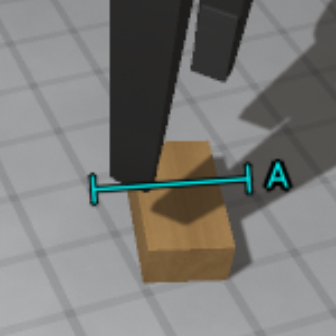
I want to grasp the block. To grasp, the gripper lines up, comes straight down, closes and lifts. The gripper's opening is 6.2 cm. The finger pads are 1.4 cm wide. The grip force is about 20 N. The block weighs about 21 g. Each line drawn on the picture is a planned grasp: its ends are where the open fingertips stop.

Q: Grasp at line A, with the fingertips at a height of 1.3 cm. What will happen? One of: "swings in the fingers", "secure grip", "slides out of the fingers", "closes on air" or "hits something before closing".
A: secure grip
